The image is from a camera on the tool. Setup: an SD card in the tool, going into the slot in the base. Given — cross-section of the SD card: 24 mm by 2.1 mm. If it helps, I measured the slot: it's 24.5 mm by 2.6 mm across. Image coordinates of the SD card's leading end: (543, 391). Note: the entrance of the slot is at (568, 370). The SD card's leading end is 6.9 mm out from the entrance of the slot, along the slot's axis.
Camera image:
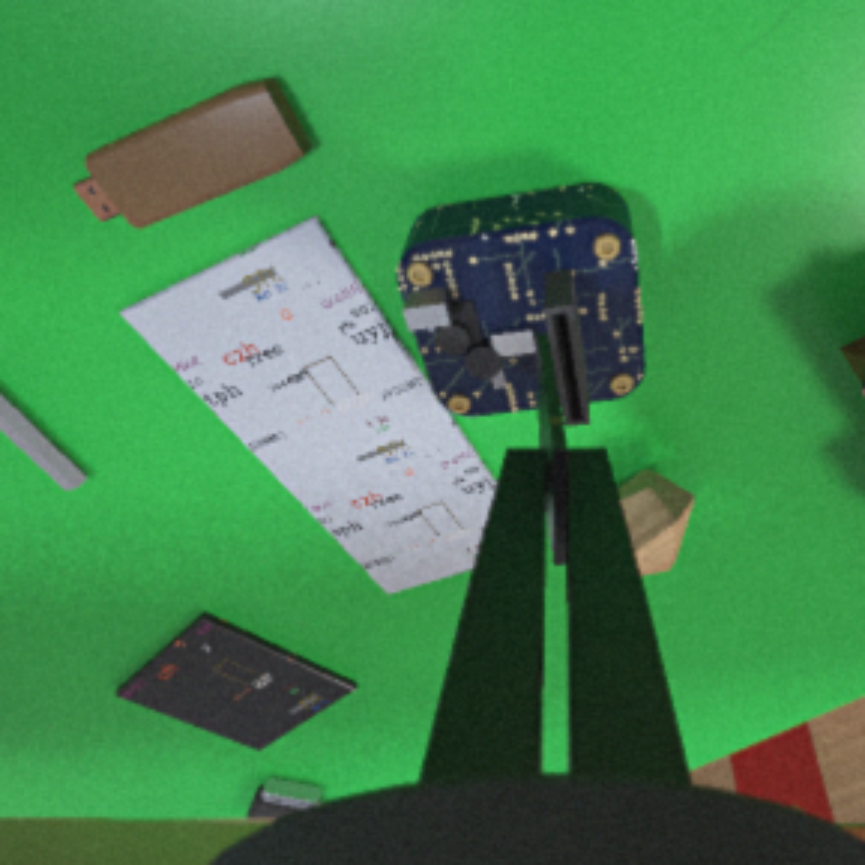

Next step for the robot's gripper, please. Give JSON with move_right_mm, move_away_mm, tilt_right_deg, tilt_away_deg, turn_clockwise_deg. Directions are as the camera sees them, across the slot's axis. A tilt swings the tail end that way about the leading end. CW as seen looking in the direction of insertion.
{"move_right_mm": 4.8, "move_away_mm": 0.1, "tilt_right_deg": -5, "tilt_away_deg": 1, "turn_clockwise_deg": -9}
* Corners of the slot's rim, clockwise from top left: (552, 314), (566, 312), (583, 420), (570, 421)
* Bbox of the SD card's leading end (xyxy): [536, 332, 549, 443]
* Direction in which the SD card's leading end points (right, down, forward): [-0.09, -0.66, 0.74]
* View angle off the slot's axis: 34.1°
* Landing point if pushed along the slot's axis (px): (543, 369)
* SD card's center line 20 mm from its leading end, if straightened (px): (541, 463)
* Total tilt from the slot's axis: 5.6°
